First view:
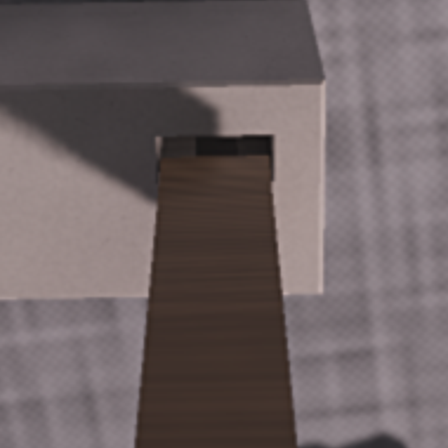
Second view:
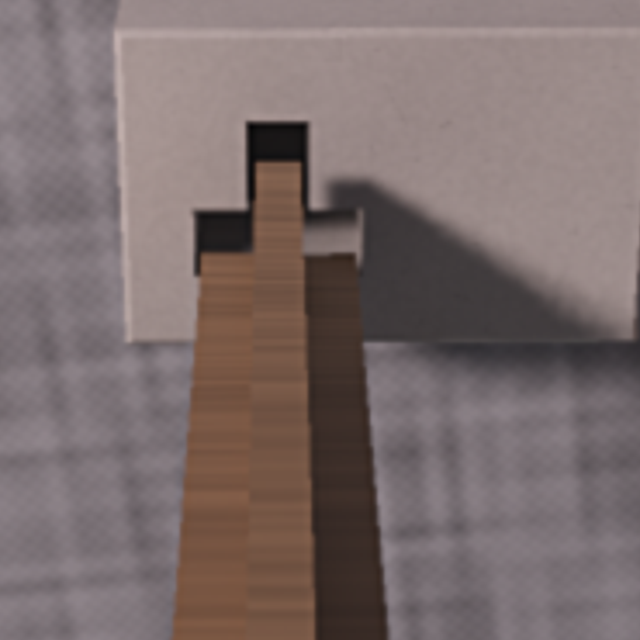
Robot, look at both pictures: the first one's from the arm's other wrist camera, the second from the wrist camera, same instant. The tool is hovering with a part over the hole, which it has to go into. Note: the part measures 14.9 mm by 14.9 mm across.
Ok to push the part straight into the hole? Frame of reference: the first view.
Yes. It's lined up and straight, so slide it straight in.
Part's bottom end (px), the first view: (216, 205)
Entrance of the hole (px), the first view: (216, 189)
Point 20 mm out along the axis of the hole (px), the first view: (216, 254)
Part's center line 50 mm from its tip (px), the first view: (216, 413)
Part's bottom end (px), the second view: (278, 234)
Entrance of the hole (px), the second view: (278, 199)
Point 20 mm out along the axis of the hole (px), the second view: (278, 296)
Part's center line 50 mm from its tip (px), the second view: (280, 546)
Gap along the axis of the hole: 6.4 mm
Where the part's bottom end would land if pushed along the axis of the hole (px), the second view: (278, 204)
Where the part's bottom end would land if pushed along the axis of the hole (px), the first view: (216, 186)
